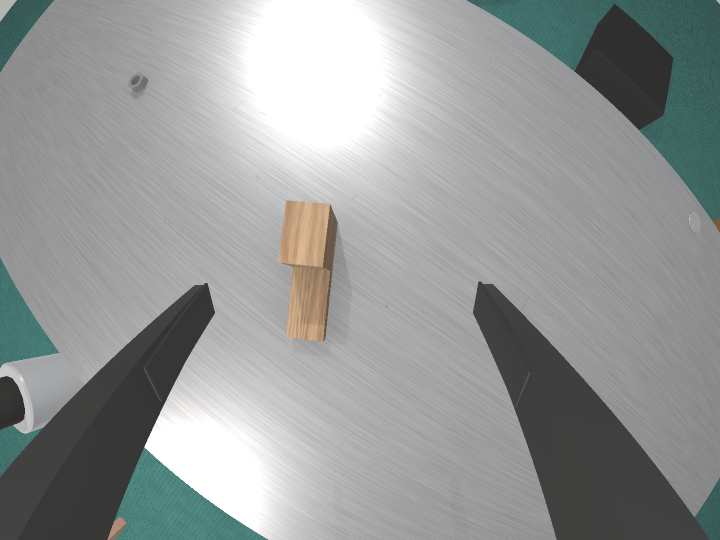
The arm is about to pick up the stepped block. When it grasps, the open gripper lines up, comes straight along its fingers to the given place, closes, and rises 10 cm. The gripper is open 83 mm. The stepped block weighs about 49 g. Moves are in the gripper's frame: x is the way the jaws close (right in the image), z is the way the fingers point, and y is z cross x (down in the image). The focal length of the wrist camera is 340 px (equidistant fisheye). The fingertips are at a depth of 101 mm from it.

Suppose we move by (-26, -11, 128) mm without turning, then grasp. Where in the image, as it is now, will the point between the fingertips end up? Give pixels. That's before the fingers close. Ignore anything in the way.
(312, 178)

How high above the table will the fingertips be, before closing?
50 mm

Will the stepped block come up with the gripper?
No.

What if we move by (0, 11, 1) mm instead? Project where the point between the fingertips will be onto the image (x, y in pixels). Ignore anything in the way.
(341, 326)

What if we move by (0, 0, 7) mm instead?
(341, 286)

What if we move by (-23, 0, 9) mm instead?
(271, 284)

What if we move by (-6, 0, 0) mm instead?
(319, 299)
